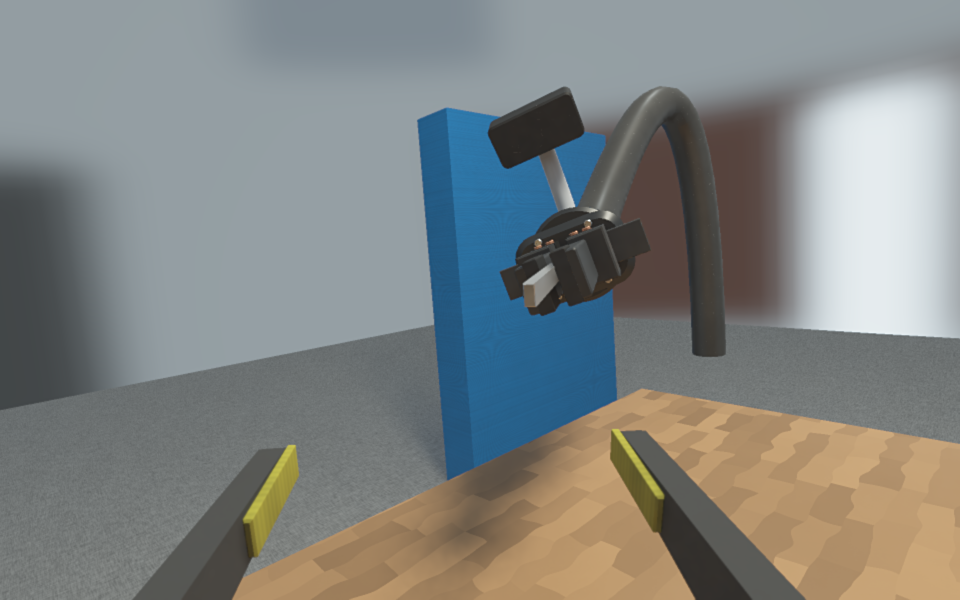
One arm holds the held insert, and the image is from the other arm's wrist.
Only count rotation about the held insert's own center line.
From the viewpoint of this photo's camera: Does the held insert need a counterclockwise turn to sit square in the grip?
yes
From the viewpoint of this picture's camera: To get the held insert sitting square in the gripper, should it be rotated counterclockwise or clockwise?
counterclockwise
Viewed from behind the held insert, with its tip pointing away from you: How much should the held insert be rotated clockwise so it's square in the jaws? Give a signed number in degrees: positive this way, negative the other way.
17
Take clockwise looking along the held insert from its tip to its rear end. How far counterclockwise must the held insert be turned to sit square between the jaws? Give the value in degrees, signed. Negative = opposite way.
17
